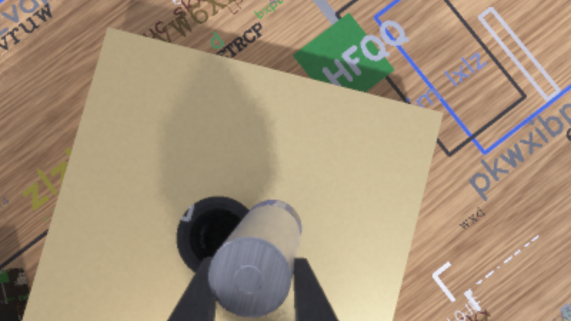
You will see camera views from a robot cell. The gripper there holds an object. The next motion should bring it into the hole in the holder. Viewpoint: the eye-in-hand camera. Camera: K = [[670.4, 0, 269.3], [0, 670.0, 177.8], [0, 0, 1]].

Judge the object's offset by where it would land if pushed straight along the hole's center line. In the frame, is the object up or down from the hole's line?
It's up from the line in the frame.
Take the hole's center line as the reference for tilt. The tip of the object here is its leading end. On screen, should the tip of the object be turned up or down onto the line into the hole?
down
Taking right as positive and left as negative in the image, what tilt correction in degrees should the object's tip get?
-4°
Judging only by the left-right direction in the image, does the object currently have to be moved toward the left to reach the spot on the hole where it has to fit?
Yes
